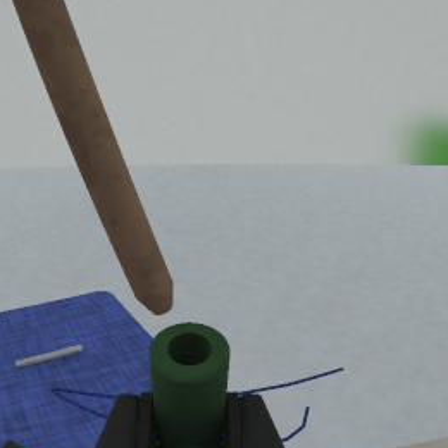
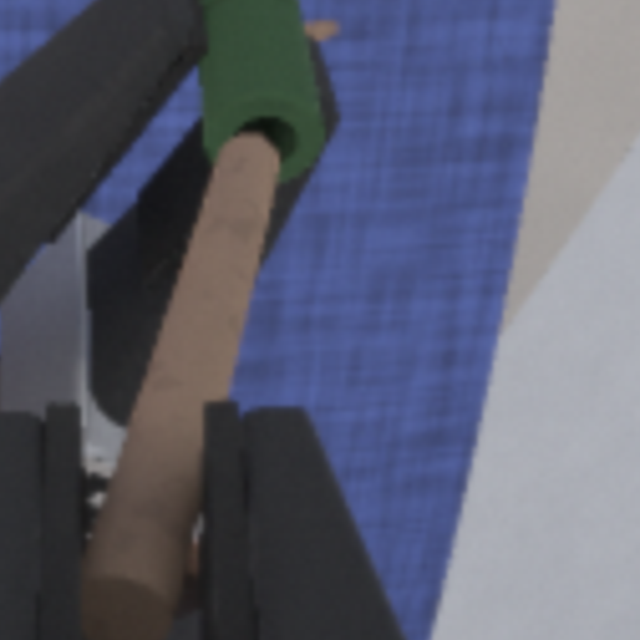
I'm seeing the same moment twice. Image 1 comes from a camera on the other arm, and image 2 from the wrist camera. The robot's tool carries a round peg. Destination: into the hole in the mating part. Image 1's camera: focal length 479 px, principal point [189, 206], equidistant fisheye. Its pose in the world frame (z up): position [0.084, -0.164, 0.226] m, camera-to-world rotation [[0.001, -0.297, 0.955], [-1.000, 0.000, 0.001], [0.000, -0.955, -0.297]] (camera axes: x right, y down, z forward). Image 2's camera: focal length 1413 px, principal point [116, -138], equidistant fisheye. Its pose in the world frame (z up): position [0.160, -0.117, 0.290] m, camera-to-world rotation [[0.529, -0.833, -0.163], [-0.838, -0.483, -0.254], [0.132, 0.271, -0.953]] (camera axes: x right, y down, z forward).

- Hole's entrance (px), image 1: [189, 348]
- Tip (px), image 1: [162, 308]
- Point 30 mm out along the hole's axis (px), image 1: [189, 93]
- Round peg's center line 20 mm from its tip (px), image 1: [93, 144]
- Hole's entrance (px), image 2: [264, 142]
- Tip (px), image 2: [252, 148]
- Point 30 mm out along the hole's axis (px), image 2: [303, 443]
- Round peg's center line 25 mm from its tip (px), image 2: [206, 315]
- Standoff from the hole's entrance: 5 mm
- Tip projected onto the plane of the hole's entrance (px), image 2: [247, 109]
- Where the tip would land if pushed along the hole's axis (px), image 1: [163, 336]
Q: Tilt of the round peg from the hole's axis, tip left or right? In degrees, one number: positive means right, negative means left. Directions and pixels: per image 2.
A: 8
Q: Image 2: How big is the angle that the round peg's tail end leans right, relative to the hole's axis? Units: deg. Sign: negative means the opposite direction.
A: -8
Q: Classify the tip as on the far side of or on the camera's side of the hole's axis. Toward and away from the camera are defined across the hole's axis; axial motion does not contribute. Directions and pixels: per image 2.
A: Camera's side
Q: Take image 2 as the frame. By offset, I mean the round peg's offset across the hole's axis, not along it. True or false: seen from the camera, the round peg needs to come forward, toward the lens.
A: False
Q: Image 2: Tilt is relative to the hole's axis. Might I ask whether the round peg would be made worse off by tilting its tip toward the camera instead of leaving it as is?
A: No
